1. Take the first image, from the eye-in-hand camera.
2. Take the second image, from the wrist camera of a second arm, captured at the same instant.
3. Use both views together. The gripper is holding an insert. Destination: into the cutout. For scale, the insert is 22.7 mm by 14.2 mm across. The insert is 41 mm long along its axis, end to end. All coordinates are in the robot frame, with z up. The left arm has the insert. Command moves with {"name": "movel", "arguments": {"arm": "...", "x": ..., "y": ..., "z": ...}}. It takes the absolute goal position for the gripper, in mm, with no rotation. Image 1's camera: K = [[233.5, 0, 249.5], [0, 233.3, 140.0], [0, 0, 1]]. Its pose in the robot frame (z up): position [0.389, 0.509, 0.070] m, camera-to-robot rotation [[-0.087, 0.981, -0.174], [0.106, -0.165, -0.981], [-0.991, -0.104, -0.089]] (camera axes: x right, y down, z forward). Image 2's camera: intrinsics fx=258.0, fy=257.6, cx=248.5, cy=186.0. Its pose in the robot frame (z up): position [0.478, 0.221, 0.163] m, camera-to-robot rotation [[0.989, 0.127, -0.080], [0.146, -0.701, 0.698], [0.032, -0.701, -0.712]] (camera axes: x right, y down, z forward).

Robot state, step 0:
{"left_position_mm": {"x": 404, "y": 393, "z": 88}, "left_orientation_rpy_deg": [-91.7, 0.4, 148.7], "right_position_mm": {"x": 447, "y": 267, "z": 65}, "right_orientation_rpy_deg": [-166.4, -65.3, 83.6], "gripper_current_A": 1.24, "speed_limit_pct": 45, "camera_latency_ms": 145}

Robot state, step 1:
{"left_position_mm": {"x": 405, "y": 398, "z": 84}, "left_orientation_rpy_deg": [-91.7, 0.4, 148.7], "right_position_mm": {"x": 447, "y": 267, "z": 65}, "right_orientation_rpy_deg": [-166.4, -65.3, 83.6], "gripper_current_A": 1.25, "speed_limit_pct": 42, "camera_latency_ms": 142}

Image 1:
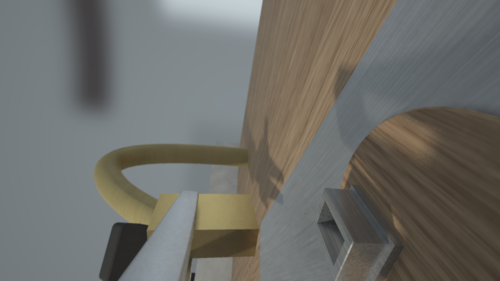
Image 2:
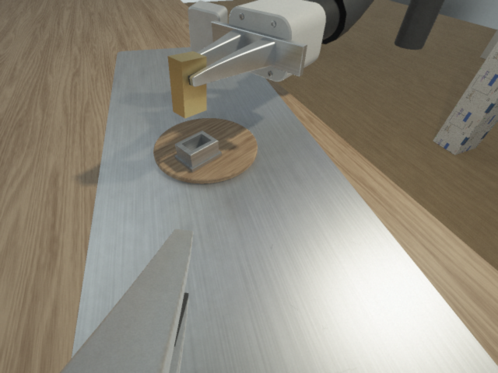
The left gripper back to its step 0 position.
{"name": "movel", "arguments": {"arm": "left", "x": 404, "y": 393, "z": 88}}
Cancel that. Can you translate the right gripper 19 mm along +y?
{"name": "movel", "arguments": {"arm": "right", "x": 447, "y": 286, "z": 65}}
